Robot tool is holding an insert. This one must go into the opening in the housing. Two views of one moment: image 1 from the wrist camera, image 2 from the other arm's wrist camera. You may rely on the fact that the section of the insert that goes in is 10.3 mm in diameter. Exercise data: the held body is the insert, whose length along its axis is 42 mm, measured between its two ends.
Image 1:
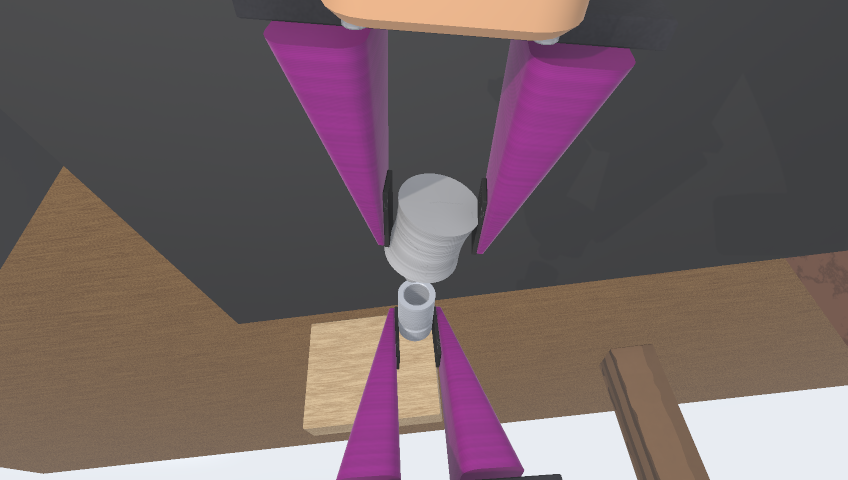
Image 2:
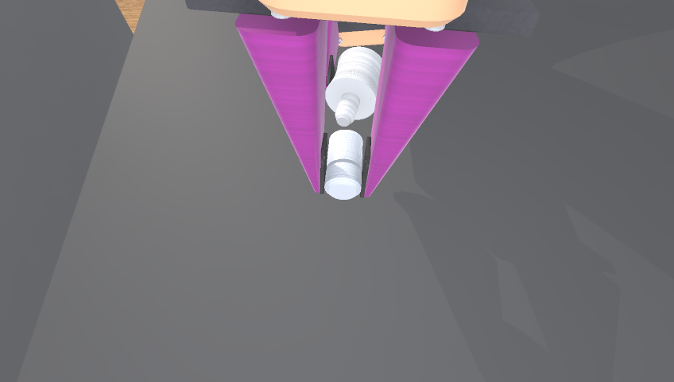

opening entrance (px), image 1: (416, 293)
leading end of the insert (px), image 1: (412, 276)
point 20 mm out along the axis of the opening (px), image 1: (418, 265)
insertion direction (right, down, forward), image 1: [-0.04, 0.65, 0.76]
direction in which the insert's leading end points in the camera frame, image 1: [-0.24, 0.62, 0.75]
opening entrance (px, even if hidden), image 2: (345, 141)
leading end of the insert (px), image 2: (342, 122)
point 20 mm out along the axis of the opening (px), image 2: (347, 112)
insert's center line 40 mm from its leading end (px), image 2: (360, 71)
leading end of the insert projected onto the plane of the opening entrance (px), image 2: (341, 141)
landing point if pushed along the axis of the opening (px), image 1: (411, 293)
